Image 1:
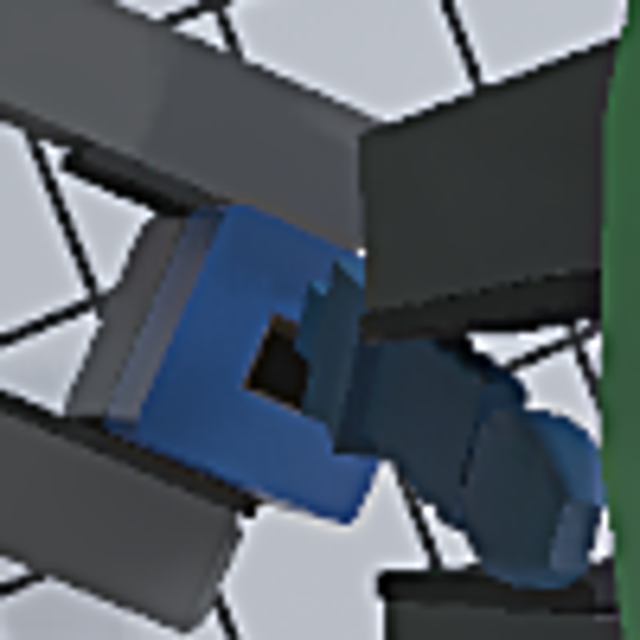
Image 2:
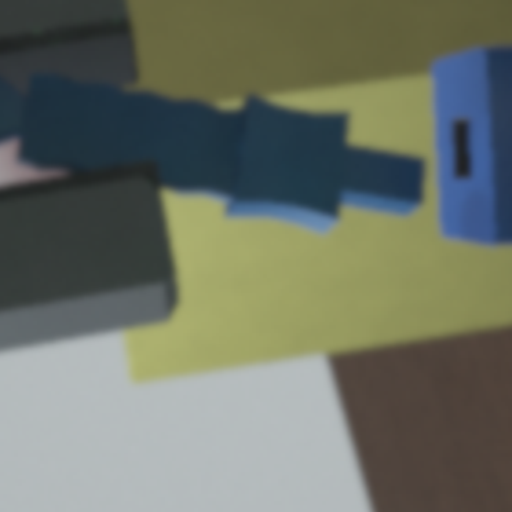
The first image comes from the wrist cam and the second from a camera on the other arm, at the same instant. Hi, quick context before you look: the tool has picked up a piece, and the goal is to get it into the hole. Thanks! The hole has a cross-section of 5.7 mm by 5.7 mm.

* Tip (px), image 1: [333, 318]
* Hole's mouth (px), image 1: [293, 365]
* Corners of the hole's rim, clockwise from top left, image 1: [275, 316], [341, 346], [310, 415], [245, 385]
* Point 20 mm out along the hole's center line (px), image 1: [392, 373]
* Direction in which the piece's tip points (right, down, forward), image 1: [0.00, -0.31, 0.95]
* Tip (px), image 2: [417, 187]
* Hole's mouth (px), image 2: [461, 148]
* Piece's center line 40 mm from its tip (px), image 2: [26, 118]
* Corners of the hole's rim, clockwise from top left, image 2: [452, 121], [468, 119], [471, 175], [454, 175]
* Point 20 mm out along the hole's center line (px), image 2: [268, 158]
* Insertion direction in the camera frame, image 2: [0.99, -0.05, 0.11]
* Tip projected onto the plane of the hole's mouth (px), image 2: [463, 185]
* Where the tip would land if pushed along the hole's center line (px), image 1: [311, 318]

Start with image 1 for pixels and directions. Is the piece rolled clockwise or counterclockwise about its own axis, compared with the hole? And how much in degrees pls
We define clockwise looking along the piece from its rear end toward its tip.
Counterclockwise, 15.9°

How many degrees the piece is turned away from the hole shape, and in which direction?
15.9° counterclockwise

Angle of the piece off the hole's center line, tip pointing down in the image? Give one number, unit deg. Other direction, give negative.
-11.4

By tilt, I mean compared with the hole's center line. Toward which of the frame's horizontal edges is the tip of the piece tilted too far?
Toward the top edge

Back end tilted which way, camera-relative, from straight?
Toward the camera.

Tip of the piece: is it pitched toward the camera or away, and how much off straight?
Away, 6.4°

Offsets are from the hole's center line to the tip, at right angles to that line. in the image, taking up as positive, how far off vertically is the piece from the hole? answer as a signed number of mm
+3.6 mm

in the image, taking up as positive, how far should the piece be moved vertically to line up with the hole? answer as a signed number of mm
-3.6 mm

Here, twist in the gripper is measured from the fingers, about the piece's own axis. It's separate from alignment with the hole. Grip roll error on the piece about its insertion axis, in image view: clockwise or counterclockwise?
clockwise

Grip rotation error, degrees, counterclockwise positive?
-12.0°

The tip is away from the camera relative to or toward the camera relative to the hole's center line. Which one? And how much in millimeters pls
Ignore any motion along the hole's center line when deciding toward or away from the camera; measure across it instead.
Away, 1.2 mm

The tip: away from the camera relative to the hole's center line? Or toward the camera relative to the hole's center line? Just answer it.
Away

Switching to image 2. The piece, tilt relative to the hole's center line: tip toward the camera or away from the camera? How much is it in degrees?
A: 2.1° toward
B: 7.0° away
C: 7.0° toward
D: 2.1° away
D

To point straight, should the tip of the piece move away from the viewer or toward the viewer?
toward
